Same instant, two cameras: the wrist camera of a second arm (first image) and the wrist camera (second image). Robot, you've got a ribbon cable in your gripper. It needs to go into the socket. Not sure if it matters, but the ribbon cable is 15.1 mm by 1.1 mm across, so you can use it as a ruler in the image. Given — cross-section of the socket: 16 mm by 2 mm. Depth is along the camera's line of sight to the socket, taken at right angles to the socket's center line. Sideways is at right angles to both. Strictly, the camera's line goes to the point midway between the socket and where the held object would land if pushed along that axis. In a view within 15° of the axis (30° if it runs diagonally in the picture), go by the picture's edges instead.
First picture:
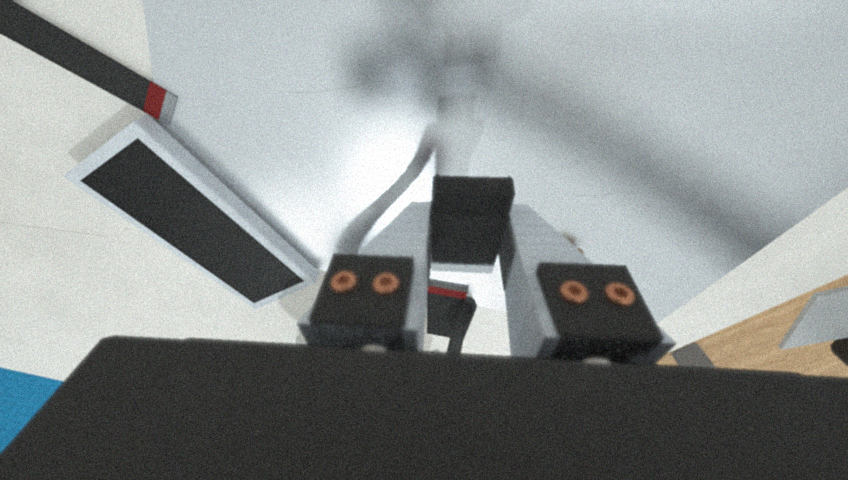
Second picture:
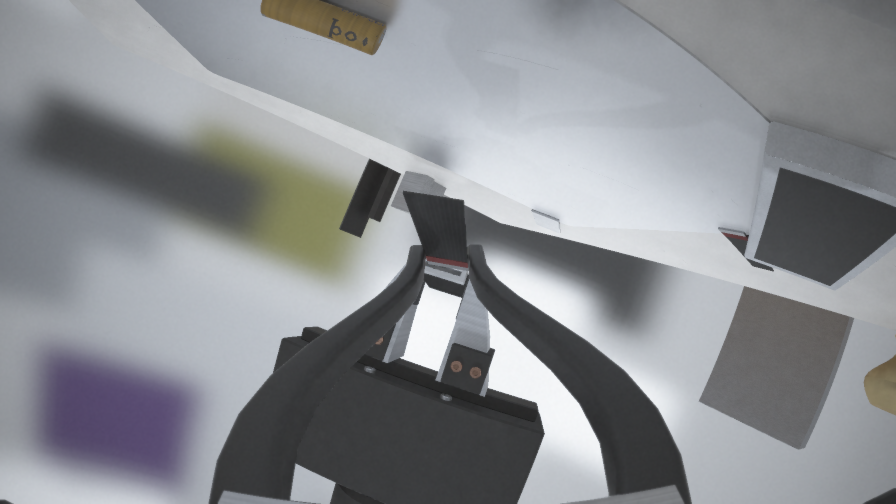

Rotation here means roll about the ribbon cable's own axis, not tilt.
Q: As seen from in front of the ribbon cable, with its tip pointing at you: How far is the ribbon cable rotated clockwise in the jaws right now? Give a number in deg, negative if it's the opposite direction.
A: -12
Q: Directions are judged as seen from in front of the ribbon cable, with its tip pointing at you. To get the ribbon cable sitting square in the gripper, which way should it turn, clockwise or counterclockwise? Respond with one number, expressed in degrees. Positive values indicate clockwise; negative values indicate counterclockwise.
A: 12
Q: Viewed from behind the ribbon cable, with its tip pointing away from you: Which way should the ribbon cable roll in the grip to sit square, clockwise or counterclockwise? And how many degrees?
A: counterclockwise, 12 deg
